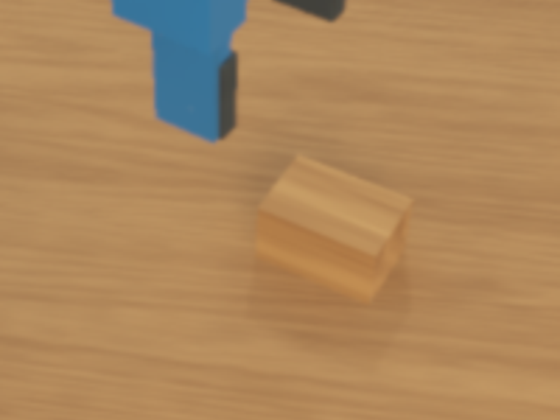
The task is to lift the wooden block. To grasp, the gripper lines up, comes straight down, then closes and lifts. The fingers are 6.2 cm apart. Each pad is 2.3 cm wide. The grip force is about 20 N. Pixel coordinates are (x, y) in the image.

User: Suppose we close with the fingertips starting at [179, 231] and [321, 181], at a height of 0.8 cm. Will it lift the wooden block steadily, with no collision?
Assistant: No.
